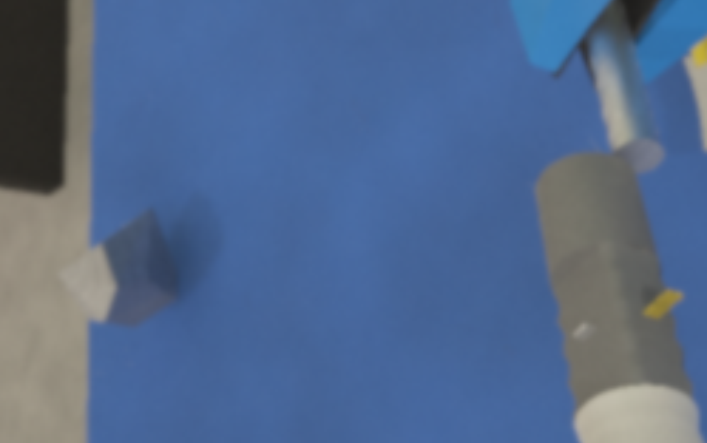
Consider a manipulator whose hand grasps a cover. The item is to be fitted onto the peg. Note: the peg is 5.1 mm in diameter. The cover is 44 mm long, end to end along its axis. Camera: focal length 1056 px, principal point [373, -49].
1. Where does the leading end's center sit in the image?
[586, 184]
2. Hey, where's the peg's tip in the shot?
[638, 156]
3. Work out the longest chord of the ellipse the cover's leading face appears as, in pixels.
102
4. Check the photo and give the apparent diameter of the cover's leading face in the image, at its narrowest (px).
67
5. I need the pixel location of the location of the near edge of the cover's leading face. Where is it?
[577, 151]
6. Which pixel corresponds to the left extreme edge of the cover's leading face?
[536, 194]
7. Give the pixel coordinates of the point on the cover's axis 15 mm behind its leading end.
[612, 309]
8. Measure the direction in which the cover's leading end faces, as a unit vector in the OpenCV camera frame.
[0.00, -0.59, 0.81]
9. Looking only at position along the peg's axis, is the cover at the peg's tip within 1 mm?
yes
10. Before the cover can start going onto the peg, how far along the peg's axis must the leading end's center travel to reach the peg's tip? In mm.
0.2 mm
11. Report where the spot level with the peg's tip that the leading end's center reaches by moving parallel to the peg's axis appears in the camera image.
[585, 183]
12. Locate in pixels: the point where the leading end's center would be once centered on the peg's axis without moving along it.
[638, 157]
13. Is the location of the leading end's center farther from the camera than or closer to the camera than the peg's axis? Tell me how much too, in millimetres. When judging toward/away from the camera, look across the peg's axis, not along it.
2.6 mm farther
